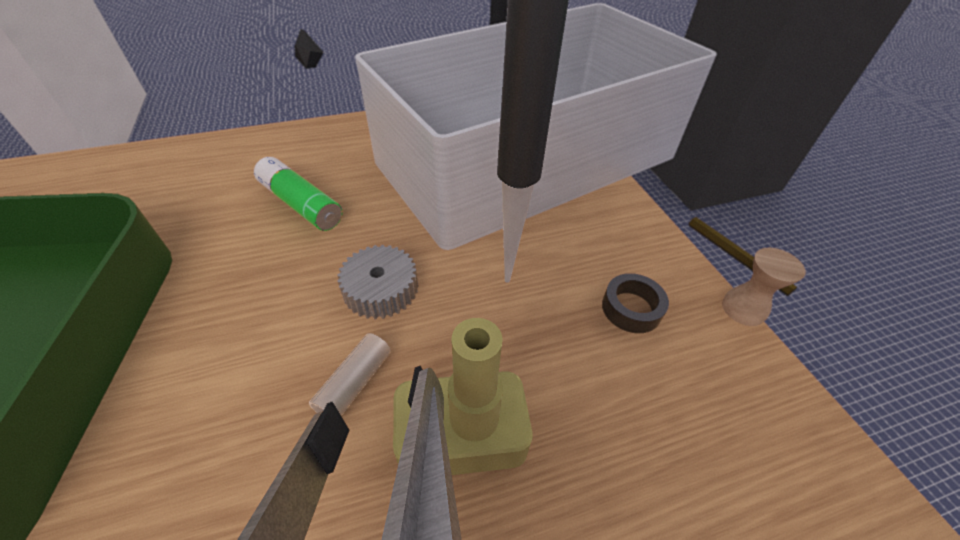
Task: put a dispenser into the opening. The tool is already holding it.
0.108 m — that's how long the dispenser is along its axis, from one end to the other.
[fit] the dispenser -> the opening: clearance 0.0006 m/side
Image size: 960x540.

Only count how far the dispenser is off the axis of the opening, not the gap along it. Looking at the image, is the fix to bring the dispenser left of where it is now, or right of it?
The fix is to bring it left.

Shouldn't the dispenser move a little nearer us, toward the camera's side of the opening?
No

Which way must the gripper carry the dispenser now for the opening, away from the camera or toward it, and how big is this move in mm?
Away from the camera, 1.5 mm.

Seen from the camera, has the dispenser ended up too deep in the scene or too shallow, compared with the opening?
Too shallow
